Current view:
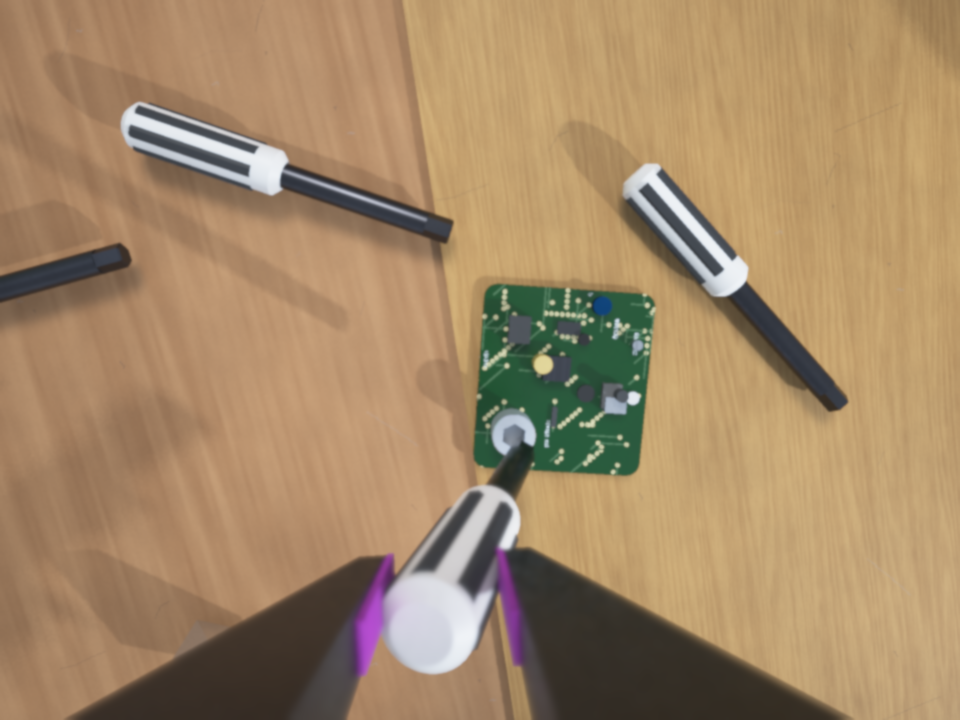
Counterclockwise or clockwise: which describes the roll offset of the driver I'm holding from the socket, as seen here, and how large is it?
Counterclockwise, 6.5°.
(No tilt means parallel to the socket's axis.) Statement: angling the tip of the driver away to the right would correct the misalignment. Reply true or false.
false
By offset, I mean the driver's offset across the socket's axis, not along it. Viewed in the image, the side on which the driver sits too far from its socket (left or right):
Right
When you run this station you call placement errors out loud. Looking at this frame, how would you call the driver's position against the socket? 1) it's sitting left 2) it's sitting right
2
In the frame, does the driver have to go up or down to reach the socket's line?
It has to go up in the frame.
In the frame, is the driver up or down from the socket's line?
It's down from the line in the frame.
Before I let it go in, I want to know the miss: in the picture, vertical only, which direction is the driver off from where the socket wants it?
Down
